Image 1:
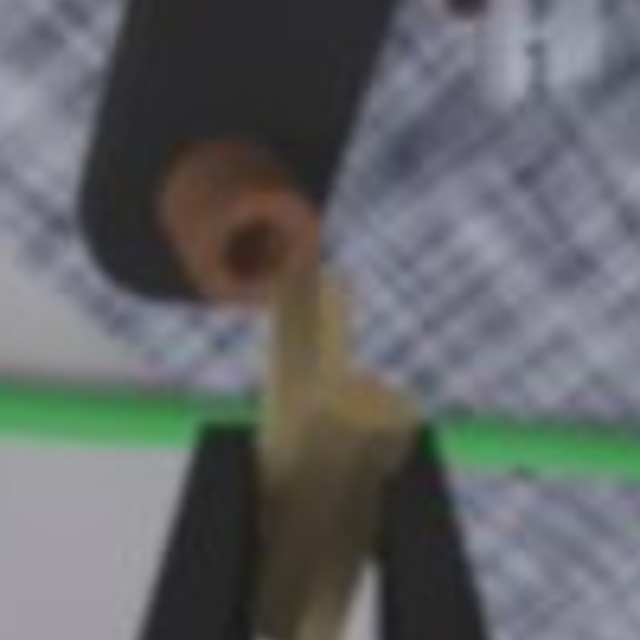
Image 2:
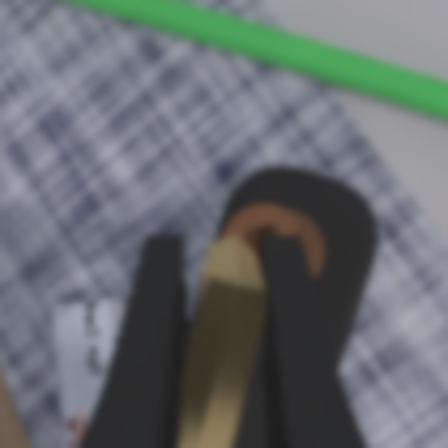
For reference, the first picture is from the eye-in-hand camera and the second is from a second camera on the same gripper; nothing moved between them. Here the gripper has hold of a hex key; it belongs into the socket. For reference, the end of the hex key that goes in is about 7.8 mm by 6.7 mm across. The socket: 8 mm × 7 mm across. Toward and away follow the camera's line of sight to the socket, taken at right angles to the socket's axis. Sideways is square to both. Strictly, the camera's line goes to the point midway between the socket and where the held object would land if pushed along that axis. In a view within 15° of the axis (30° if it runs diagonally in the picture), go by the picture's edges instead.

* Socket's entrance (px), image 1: (257, 251)
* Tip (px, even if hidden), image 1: (309, 300)
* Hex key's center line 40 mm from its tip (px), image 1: (306, 551)
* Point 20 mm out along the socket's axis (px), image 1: (326, 371)
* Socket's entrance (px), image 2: (263, 248)
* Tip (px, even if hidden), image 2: (229, 261)
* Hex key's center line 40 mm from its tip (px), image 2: (230, 310)
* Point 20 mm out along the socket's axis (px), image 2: (217, 242)
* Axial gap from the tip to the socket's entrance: 12.4 mm
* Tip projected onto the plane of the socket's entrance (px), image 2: (256, 264)
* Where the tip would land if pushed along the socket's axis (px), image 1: (266, 228)
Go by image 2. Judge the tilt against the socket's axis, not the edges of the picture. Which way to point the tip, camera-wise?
Toward the camera.
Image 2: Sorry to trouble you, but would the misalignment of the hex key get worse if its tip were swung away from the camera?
Yes
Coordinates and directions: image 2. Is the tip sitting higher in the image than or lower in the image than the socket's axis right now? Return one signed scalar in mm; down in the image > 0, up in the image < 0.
2.5
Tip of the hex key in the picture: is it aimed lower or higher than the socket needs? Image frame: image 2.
higher
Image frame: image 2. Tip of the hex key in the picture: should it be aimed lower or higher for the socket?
lower
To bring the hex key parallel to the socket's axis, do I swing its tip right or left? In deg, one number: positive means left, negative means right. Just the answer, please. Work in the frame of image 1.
13.8
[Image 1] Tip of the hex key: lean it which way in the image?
Left
